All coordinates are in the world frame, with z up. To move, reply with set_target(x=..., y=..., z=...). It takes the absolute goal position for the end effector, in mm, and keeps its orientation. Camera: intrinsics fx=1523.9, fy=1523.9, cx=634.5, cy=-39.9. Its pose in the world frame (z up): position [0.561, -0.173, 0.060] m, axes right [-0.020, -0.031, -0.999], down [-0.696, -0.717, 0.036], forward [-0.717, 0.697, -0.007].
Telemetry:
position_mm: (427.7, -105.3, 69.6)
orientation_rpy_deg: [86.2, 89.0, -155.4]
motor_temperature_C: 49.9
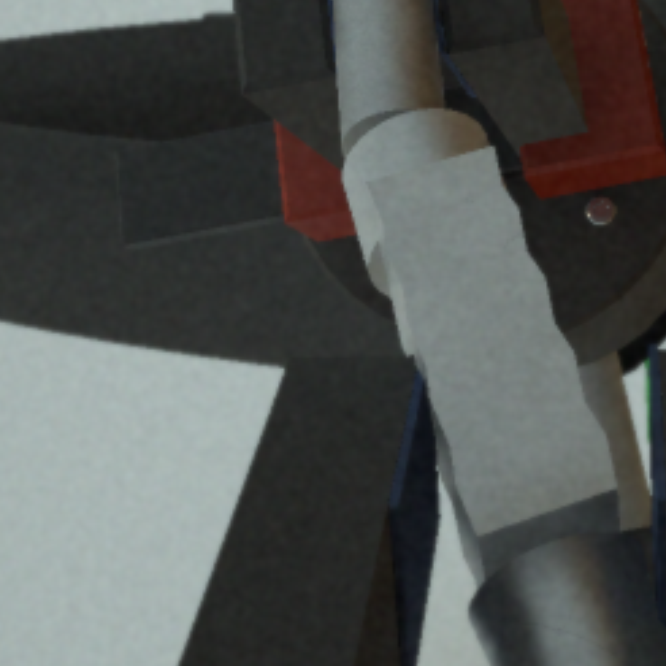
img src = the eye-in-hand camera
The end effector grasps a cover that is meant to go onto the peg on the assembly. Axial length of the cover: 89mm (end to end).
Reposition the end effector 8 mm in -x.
set_target(x=419.7, y=-105.3, z=69.6)
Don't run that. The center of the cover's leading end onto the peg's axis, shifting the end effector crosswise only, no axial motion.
set_target(x=426.1, y=-105.6, z=71.6)
